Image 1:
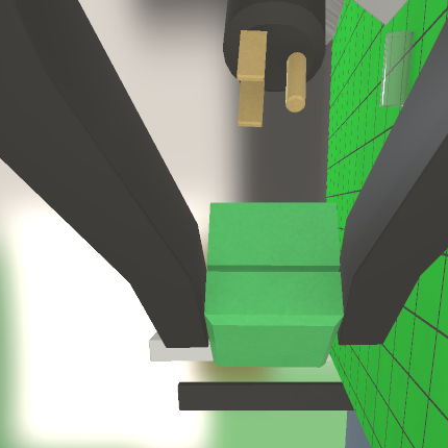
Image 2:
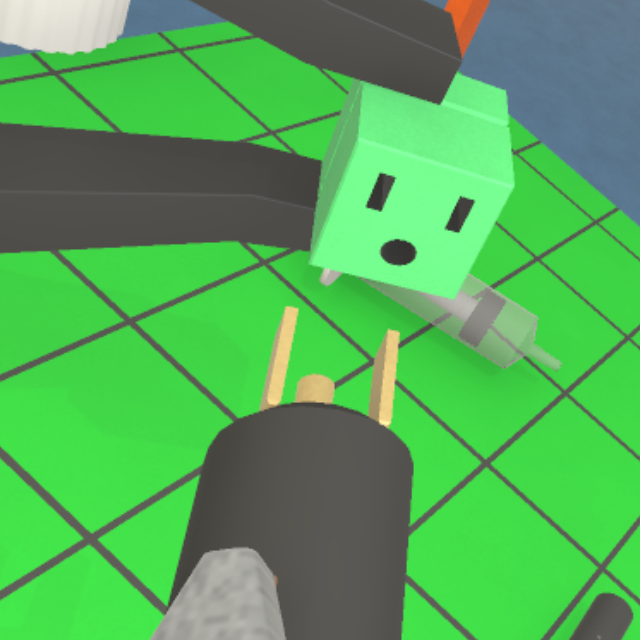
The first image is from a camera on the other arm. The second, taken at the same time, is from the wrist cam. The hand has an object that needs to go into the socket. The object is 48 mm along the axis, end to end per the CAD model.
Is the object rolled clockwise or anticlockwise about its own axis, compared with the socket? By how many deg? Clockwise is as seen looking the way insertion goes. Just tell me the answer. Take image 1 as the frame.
Anticlockwise, 1°
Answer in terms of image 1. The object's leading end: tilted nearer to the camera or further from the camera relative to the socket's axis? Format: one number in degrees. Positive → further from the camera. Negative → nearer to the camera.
+2
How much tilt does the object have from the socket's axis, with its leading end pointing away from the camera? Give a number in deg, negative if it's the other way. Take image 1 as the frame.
+2
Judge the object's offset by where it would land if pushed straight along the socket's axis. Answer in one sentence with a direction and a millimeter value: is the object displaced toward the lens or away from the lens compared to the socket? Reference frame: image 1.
It is displaced 10.6 mm toward the lens.
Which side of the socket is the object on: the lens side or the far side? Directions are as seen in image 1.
the lens side
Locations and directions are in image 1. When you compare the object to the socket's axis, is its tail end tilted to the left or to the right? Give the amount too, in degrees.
Right, 2°
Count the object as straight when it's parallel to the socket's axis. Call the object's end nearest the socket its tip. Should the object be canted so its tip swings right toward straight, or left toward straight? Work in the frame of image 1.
Right
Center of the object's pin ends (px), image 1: (271, 104)
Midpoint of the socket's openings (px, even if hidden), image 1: (270, 237)
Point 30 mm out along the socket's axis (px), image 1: (270, 143)
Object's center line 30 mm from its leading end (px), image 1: (275, 18)
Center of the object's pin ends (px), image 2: (327, 356)
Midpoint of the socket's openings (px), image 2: (410, 227)
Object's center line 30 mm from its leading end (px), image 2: (295, 562)
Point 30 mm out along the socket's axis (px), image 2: (406, 368)
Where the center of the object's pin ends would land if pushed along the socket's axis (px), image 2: (343, 207)
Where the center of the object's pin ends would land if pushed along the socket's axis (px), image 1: (271, 207)
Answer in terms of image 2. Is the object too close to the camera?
Yes.
